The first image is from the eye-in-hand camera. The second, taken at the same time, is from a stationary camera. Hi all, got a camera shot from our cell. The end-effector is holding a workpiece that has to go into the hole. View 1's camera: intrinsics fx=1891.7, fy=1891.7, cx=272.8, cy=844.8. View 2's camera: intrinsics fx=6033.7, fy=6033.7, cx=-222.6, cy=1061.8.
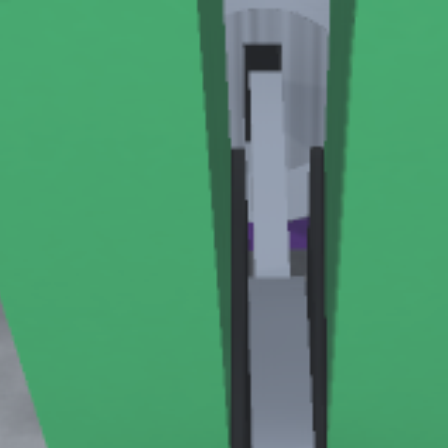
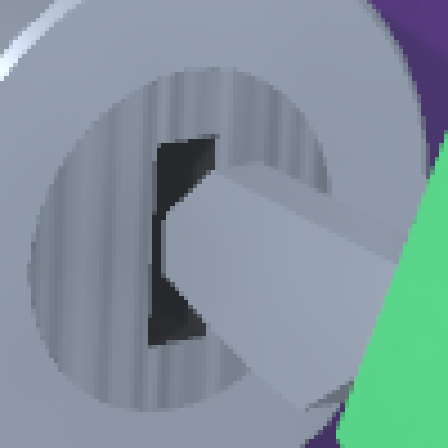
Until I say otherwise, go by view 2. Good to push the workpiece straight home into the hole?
Yes. It's lined up and straight, so guide it straight in.
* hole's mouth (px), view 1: [262, 94]
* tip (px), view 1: [265, 94]
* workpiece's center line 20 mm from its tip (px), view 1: [271, 273]
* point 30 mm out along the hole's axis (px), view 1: [270, 379]
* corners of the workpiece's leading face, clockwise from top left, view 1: [249, 80], [280, 79], [280, 107], [250, 108]
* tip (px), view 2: [187, 239]
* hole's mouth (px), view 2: [181, 241]
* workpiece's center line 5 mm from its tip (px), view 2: [261, 277]
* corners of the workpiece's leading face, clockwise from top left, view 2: [164, 215], [213, 206], [210, 263], [162, 272]
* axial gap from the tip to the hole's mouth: 0.2 mm
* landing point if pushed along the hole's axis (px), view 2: [185, 238]
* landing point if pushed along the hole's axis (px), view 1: [265, 92]
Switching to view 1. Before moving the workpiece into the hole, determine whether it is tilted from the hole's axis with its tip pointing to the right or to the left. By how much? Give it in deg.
0°
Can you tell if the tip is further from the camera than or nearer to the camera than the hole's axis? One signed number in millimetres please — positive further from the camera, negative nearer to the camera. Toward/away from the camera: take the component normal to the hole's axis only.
-0.1
